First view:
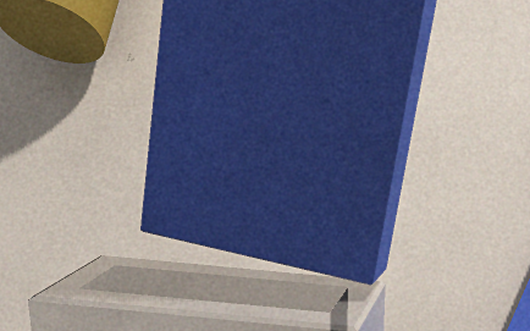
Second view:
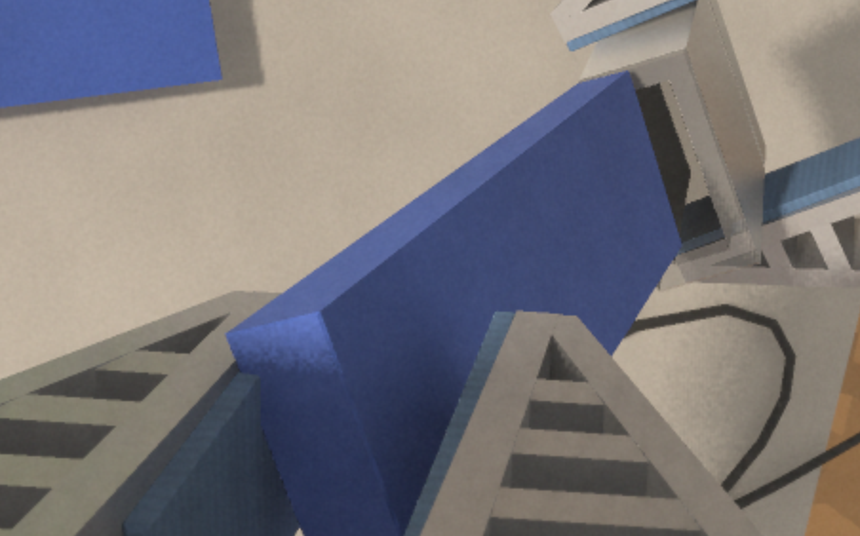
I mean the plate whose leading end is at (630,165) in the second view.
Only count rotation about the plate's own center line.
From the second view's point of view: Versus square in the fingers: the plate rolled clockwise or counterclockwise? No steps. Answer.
Counterclockwise
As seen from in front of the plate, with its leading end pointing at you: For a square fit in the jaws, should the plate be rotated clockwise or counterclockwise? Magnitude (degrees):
Counterclockwise, 21 deg
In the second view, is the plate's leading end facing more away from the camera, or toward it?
Away
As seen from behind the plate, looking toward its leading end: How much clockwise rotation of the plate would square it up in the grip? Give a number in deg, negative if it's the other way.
21
